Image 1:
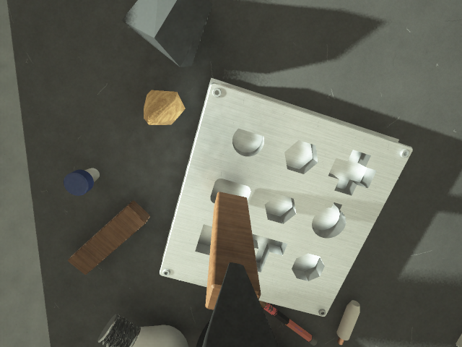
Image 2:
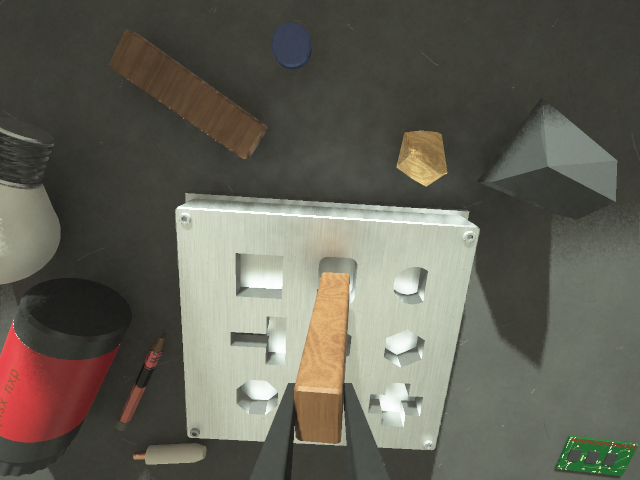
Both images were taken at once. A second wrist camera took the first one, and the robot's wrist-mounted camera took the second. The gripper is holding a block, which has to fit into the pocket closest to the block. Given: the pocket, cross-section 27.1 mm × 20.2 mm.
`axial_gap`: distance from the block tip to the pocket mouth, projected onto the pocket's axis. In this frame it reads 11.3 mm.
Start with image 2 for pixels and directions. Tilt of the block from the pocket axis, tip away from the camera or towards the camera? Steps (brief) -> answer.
Tip at [335, 290]
50 mm back along its center line: [326, 353]
If it were straight, that would be at [341, 349]
The difference has a component of 3.4 px away from the camera
At about 2.32 px/mm, that's 3.4 / 2.32 = 1.5 mm
Its rear end leans asin(1.5 / 50) = 2° that way, so its tip points towards the camera
Final answer: towards
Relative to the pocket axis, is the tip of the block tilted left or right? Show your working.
Tip at [335, 290]
50 mm back along its center line: [326, 353]
If it were straight, that would be at [341, 349]
The difference has a component of 14.8 px left
At about 2.69 px/mm, that's 14.8 / 2.69 = 5.5 mm
Its rear end leans asin(5.5 / 50) = 6° that way, so its tip points right
Final answer: right
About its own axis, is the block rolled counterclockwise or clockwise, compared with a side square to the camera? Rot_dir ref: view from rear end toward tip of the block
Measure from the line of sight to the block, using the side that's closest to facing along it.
counterclockwise
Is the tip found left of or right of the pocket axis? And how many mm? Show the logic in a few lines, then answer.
Tip at [335, 290], pocket at [336, 281]
Gap along the axis ≈ 11.3 mm
Pushed straight in, it lands at [334, 281]
Its miss has a component of 2.3 px left
Scale that way ≈ 1.88 px/mm
Offset = 2.3 / 1.88 = 1.2 mm
Final answer: 1.2 mm left
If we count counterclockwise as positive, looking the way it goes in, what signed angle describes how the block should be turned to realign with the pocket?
-4°
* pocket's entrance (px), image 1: [230, 194]
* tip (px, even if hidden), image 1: [230, 202]
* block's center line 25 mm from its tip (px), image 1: [230, 223]
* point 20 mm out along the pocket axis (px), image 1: [230, 206]
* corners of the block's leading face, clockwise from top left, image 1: [218, 192], [245, 197], [241, 212], [215, 207]
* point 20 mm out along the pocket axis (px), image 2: [338, 298]
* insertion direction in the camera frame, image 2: [0.00, -0.30, 0.95]
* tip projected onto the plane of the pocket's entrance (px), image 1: [230, 196]
